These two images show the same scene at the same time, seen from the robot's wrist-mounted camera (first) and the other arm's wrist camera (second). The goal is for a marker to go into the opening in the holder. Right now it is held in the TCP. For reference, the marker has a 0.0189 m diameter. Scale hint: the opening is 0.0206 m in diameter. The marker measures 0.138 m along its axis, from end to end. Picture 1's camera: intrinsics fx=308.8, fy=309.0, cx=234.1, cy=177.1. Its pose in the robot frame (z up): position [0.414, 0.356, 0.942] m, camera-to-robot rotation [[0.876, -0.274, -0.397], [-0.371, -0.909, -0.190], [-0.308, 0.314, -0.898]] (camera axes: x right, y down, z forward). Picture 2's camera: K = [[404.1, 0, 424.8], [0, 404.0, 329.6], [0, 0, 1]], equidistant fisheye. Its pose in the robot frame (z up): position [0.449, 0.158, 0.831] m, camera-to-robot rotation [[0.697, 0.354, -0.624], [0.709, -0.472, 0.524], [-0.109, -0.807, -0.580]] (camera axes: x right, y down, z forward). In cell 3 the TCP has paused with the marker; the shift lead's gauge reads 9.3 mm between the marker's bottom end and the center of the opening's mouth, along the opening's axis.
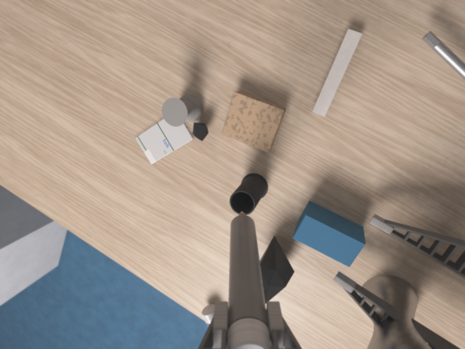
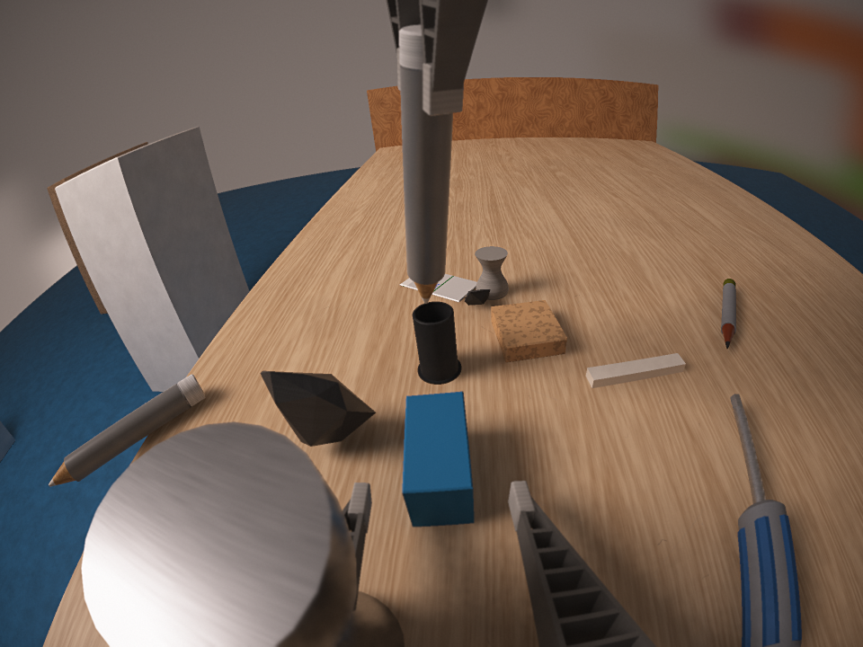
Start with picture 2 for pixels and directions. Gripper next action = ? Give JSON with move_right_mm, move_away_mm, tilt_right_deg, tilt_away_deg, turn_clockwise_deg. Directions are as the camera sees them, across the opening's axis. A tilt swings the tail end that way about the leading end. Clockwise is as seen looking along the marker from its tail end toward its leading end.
{"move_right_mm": 3.1, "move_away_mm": 3.9, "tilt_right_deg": -5, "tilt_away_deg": 17, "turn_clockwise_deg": 0}
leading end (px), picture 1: [242, 212]
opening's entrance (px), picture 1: [242, 203]
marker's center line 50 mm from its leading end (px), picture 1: [243, 244]
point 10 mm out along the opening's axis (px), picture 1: [238, 207]
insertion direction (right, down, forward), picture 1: [0.31, -0.31, 0.90]
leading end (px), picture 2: [425, 302]
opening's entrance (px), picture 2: [432, 312]
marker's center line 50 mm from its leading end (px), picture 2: [426, 228]
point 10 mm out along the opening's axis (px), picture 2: [431, 296]
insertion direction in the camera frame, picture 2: [0.11, 0.81, 0.58]
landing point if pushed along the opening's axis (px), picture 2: [427, 316]
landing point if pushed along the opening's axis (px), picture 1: [245, 208]
